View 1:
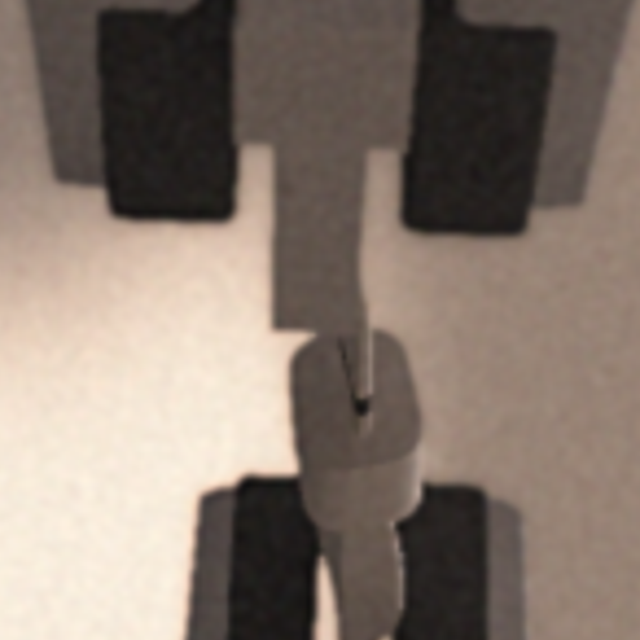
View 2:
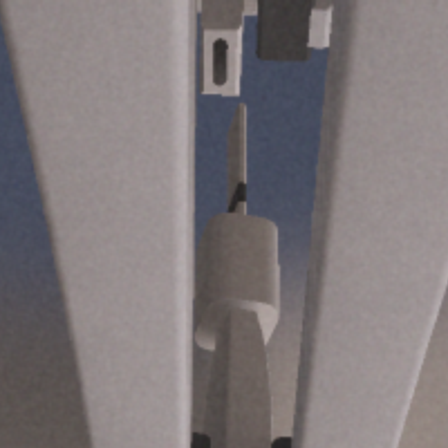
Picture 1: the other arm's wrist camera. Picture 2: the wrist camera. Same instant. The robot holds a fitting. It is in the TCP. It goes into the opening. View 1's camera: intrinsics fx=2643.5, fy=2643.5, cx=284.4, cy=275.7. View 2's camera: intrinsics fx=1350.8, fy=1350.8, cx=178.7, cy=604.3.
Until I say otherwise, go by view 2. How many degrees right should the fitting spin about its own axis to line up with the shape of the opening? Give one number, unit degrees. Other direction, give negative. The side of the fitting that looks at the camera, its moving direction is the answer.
-13
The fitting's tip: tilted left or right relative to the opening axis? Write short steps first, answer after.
Tip at (236, 119)
30 mm back along its center line: (236, 374)
If it were straight, that would be at (224, 340)
The difference has a component of 14.1 px right
At about 11.38 px/mm, that's 14.1 / 11.38 = 1.2 mm
Its back end leans asin(1.2 / 30) = 2° that way, so its tip points left
Answer: Left
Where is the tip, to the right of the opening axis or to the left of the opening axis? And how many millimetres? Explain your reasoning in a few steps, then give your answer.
Tip at (236, 119), opening at (220, 62)
Gap along the axis ≈ 4.9 mm
Pushed straight in, it lands at (238, 88)
Its miss has a component of 19.7 px right
Scale that way ≈ 10.02 px/mm
Offset = 19.7 / 10.02 = 2.0 mm
Answer: 2.0 mm right
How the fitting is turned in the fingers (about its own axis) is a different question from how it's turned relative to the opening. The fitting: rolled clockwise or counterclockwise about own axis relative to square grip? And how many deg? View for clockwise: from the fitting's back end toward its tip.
14 degrees clockwise
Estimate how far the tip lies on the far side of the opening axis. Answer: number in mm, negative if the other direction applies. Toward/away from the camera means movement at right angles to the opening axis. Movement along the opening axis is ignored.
+2.8
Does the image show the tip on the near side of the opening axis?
No
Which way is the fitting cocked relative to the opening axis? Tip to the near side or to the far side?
Near side
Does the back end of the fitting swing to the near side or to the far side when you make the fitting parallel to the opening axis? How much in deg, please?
9 degrees to the near side
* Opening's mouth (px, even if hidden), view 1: (315, 268)
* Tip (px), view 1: (353, 277)
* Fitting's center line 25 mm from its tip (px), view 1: (355, 463)
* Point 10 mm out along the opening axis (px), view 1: (310, 381)
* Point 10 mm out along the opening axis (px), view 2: (215, 127)
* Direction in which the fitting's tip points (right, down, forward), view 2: [0.02, -0.91, 0.42]
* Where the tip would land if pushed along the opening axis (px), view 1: (357, 220)
